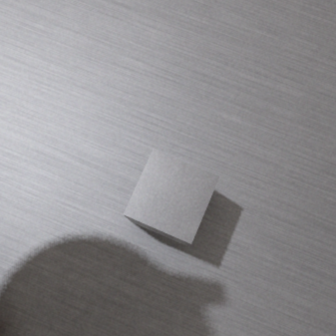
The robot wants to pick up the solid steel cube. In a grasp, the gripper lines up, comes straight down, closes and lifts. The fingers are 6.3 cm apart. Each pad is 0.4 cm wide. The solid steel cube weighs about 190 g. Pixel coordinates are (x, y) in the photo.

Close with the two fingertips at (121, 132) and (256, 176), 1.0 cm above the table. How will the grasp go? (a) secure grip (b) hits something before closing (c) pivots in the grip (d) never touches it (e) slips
d
